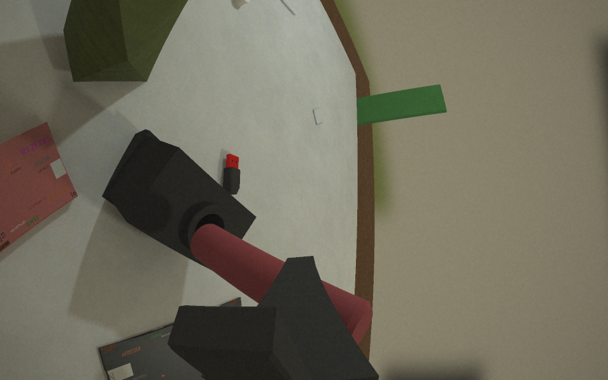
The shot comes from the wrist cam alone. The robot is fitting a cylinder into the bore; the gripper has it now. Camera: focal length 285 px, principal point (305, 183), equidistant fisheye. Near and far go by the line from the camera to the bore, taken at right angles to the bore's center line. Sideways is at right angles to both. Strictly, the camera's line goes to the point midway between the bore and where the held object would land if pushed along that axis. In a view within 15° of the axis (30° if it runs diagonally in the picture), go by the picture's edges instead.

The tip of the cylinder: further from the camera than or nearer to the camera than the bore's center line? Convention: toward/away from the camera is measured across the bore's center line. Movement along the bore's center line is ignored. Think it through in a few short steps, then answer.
Tip at (204, 240), bore at (209, 230)
Gap along the axis ≈ 13.8 mm
Pushed straight in, it lands at (191, 230)
Its miss has a component of 15.9 px nearer to the camera
Scale that way ≈ 1.5 px/mm
Offset = 15.9 / 1.5 = 10.6 mm
Final answer: nearer
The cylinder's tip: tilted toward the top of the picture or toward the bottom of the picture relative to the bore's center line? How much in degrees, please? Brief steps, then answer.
Tip at (204, 240)
50 mm back along its center line: (281, 288)
If it were straight, that would be at (279, 293)
The difference has a component of 5.2 px toward the top of the picture
At about 2.72 px/mm, that's 5.2 / 2.72 = 1.9 mm
Its tail end leans asin(1.9 / 50) = 2° that way, so its tip points toward the bottom of the picture
Final answer: down, 2 degrees
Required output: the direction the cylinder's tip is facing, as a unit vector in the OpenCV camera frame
[-0.78, -0.22, 0.59]
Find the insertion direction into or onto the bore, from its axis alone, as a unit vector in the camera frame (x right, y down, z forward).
[-0.76, -0.25, 0.60]
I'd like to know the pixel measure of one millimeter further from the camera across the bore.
1.4
